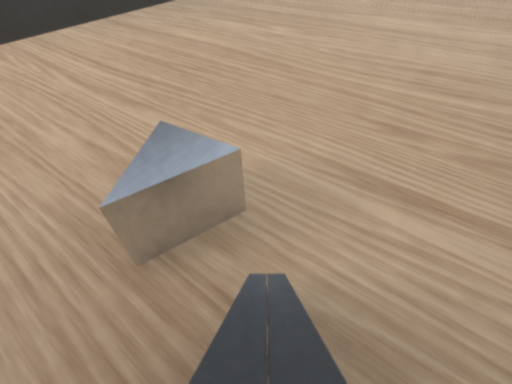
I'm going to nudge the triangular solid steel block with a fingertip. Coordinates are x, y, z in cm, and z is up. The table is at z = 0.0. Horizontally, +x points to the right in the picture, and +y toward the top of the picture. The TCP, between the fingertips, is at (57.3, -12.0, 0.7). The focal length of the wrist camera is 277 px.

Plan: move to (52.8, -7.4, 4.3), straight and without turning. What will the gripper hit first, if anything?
The triangular solid steel block

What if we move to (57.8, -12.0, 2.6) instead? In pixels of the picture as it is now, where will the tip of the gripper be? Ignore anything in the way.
(285, 251)

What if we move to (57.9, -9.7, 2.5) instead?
(281, 197)

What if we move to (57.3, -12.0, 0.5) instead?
(267, 284)

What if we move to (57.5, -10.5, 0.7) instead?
(272, 245)

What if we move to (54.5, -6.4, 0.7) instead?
(206, 176)

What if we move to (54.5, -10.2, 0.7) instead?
(195, 241)

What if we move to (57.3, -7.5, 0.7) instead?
(264, 190)
